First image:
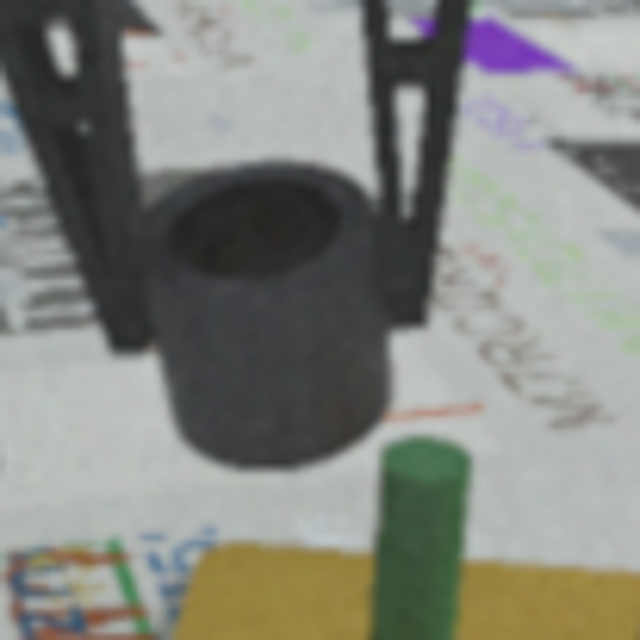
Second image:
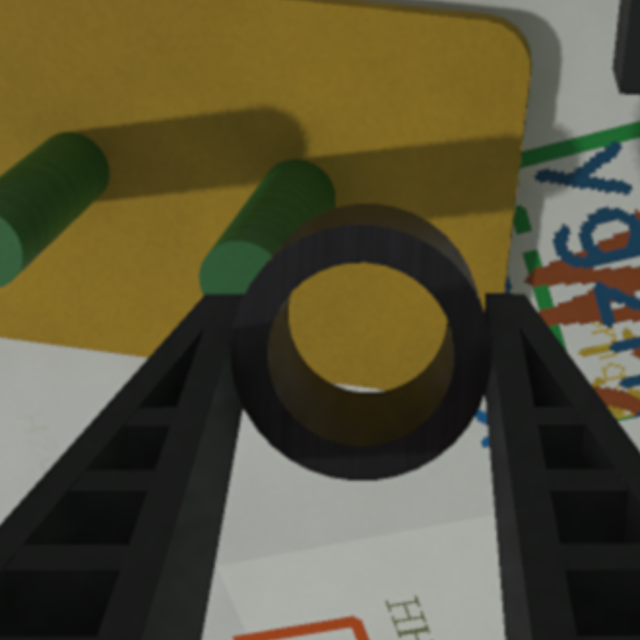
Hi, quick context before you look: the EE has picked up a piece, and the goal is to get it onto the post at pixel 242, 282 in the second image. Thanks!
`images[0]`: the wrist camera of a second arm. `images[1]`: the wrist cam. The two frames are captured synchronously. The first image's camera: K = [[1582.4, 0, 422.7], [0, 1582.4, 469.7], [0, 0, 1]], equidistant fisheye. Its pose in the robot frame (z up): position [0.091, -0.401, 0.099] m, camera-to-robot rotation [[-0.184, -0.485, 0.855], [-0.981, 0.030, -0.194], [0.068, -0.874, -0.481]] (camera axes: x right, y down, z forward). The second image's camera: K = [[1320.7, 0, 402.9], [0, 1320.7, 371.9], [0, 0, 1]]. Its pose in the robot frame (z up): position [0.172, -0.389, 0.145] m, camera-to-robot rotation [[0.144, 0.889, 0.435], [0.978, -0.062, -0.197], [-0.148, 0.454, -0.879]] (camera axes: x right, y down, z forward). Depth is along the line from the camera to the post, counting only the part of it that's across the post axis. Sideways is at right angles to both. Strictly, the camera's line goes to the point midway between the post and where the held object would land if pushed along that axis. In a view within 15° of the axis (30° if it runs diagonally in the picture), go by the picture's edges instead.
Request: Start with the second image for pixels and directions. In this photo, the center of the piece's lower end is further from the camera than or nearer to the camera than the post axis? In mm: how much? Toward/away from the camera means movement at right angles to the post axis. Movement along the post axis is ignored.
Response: 6.3 mm nearer
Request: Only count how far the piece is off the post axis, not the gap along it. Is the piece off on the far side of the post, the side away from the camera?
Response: No
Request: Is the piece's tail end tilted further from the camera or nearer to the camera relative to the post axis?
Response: nearer
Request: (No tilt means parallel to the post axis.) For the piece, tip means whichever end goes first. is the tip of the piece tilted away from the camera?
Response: yes
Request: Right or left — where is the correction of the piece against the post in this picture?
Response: Left
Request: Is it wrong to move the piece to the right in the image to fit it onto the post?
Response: Yes
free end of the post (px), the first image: [426, 457]
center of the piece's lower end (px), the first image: [282, 396]
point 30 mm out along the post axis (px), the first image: [450, 149]
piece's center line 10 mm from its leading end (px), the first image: [268, 310]
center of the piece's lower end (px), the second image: [368, 314]
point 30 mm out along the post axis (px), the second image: [145, 433]
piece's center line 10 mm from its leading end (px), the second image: [364, 334]
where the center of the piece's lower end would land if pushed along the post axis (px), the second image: [378, 290]
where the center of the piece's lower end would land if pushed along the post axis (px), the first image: [280, 451]
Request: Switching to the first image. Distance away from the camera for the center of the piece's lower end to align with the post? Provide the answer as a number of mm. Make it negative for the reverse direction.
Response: 0.4
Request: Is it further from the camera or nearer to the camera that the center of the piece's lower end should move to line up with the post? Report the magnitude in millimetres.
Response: 0.4 mm further
